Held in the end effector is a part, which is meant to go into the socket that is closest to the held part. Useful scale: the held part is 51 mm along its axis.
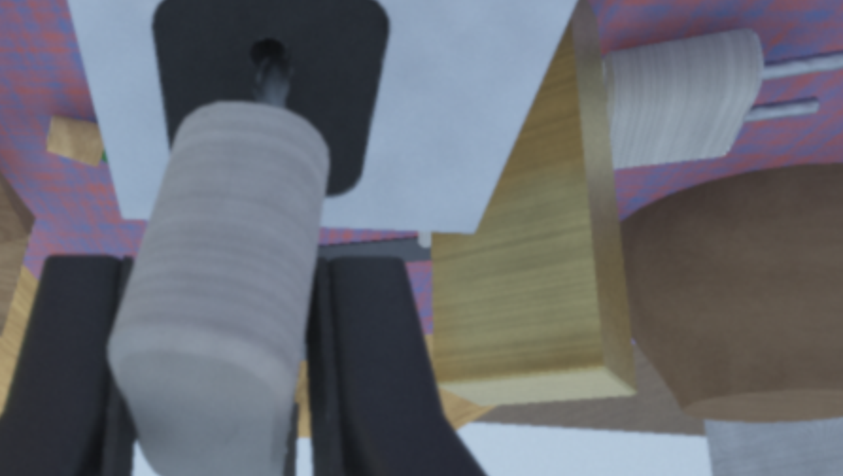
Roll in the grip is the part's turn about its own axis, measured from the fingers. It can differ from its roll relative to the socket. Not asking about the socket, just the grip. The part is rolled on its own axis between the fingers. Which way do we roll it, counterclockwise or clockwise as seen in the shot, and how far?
Clockwise, 1.8°
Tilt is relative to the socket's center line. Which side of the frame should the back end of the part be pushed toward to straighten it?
Right
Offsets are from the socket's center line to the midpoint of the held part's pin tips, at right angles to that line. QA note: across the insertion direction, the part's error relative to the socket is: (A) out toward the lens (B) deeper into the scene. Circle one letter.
B
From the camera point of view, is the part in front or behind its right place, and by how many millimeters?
Behind, 2 mm
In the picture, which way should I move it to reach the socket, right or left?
left
